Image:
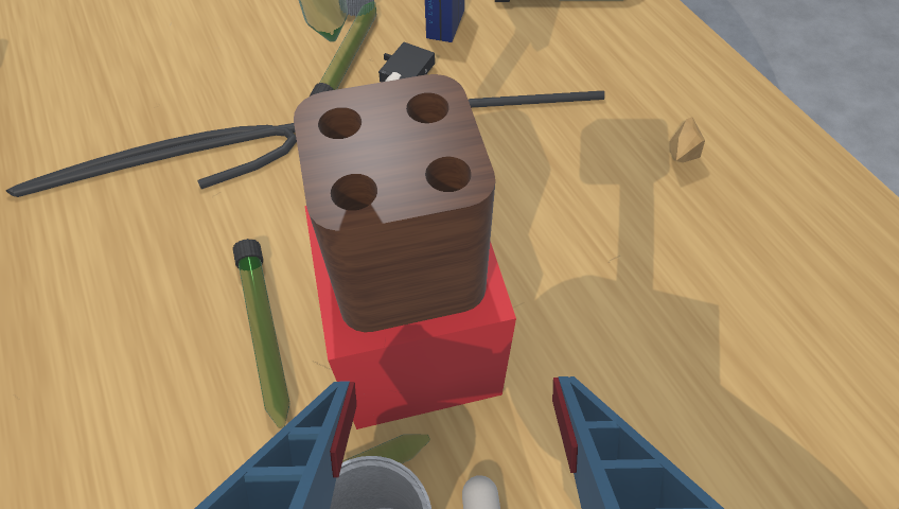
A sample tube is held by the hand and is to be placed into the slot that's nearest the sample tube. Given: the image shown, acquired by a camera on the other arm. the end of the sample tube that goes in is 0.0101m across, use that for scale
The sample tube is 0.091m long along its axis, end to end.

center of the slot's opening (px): [339, 123]
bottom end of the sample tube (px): [332, 37]
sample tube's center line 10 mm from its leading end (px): [324, 10]
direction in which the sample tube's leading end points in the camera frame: [-0.02, 0.28, 0.96]
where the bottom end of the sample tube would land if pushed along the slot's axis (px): [348, 120]

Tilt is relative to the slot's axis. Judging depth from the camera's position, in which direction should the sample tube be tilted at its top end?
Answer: Away from the camera's position

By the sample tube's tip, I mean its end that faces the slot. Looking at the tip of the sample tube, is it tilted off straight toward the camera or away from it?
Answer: Away

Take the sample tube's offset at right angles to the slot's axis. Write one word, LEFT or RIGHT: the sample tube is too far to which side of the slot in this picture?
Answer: RIGHT

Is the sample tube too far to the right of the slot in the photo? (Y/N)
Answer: Y
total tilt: 16°
